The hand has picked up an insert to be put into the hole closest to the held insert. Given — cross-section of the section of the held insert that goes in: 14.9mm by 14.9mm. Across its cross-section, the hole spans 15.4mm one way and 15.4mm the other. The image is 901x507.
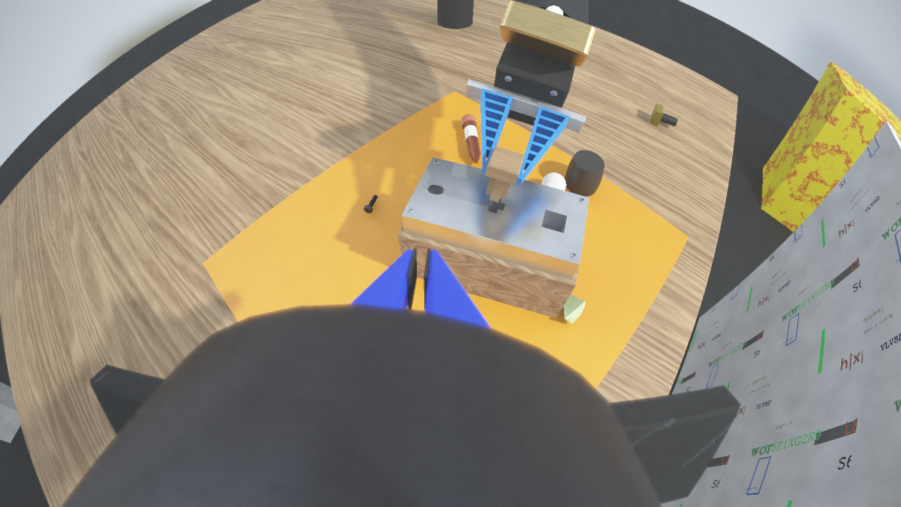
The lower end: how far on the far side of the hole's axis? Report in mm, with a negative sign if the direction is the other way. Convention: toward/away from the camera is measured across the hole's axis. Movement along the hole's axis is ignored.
2.4
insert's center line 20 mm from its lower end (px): (502, 175)
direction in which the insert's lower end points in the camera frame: [-0.10, 0.51, 0.85]
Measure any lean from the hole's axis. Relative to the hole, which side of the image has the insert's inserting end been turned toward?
Left
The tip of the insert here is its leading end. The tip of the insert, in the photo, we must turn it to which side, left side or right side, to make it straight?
right
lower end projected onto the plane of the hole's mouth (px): (495, 202)
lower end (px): (496, 193)
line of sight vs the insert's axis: 42°
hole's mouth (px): (494, 204)
